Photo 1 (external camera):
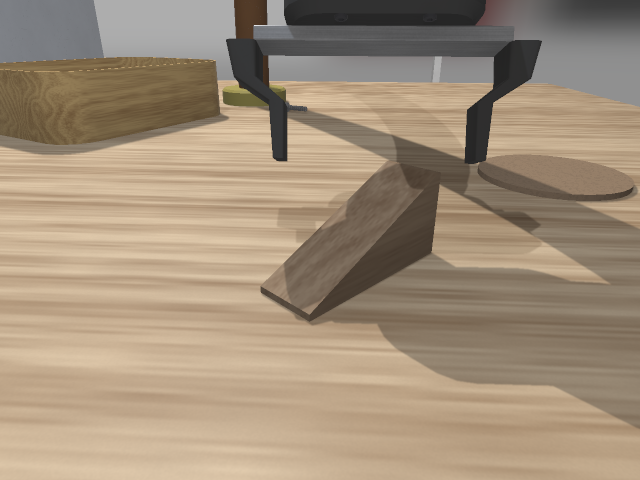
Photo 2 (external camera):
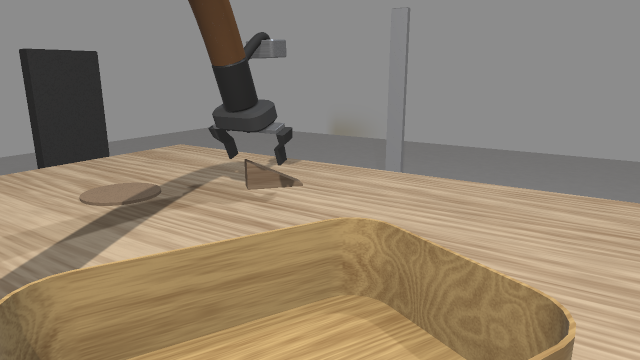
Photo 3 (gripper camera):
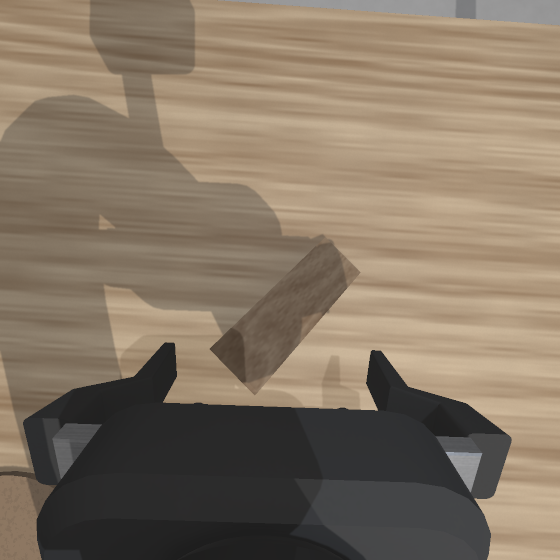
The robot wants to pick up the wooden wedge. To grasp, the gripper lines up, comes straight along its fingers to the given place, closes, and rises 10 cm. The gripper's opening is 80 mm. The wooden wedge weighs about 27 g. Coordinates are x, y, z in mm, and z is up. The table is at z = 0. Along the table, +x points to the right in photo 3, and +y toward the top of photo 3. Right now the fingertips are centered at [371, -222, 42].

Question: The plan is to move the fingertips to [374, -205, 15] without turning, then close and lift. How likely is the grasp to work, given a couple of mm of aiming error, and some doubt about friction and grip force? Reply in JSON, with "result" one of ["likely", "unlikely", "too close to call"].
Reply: {"result": "too close to call"}
